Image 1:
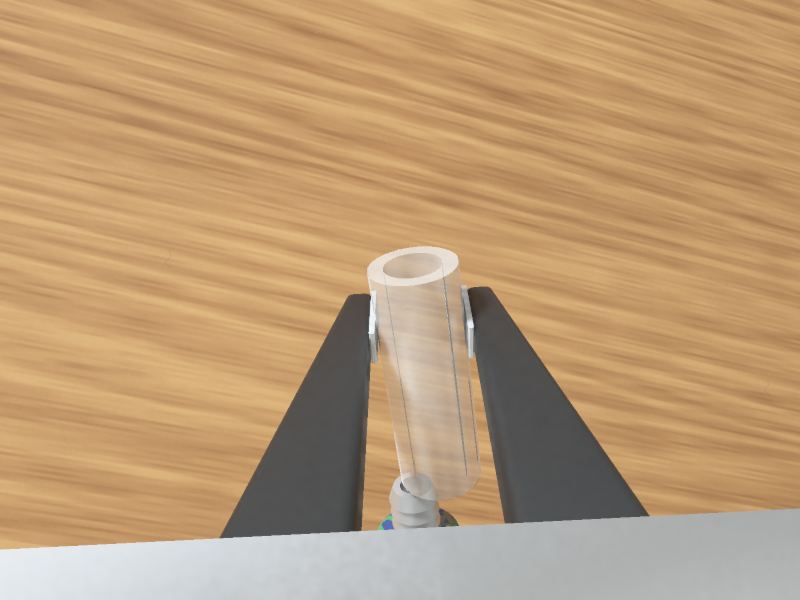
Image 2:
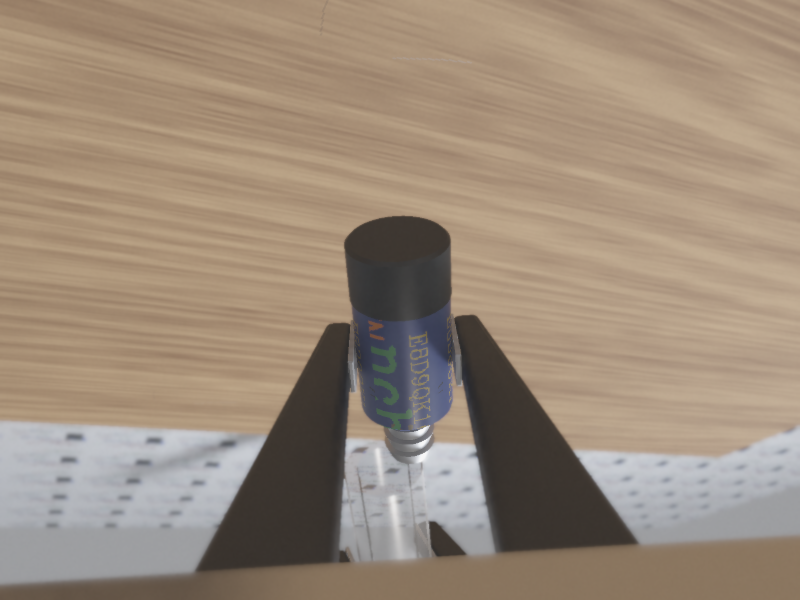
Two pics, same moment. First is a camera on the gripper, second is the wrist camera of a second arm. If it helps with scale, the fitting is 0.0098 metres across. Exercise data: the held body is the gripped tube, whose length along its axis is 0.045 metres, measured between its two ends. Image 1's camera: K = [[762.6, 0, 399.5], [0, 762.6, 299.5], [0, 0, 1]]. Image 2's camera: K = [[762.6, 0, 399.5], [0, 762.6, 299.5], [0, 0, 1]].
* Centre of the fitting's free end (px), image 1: (412, 484)
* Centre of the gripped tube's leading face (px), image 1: (441, 474)
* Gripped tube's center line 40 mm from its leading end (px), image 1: (416, 290)
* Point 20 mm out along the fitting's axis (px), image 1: (402, 400)
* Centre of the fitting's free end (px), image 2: (410, 450)
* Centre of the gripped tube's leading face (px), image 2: (382, 466)
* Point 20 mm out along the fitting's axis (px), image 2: (414, 521)
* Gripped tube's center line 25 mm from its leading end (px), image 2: (394, 551)
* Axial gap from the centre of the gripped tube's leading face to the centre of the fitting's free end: 2.0 mm
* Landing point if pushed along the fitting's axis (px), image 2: (382, 458)
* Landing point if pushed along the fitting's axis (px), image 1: (441, 481)
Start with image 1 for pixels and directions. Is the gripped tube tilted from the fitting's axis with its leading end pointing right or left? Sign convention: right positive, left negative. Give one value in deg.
2
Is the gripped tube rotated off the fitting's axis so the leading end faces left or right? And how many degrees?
Right, 2°
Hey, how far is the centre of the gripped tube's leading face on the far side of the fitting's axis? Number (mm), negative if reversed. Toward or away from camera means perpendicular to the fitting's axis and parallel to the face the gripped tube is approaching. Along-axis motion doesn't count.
0.0
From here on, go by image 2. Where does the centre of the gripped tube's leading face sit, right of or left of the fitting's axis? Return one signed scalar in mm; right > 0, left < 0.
-5.5
